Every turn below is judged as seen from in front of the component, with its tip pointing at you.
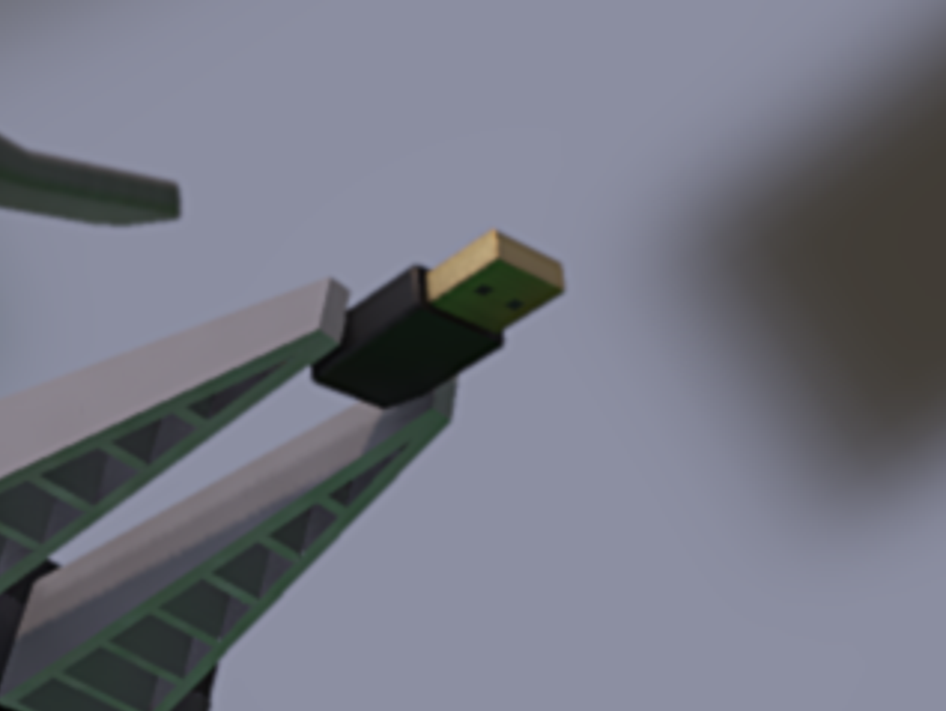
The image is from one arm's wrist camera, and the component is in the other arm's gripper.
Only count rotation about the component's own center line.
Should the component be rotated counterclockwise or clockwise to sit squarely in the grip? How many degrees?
16° clockwise
